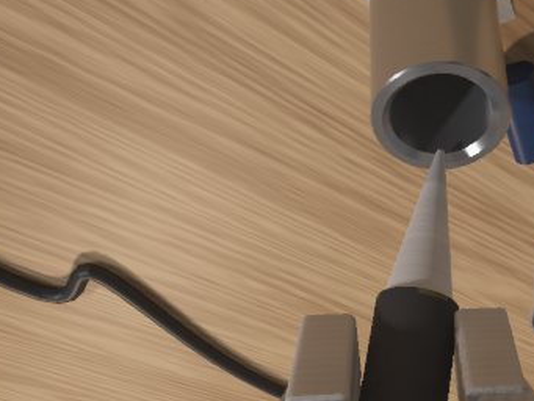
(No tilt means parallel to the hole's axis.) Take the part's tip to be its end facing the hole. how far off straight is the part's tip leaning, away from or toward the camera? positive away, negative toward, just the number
-7°
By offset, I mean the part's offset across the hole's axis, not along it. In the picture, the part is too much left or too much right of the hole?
Too much left
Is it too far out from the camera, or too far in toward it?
Too far out from the camera, 8.9 mm.
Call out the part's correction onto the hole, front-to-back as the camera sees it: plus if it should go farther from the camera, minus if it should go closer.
-8.9 mm
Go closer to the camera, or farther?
Closer.
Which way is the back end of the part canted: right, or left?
It's canted left.
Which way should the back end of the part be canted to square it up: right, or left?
It should be canted right.
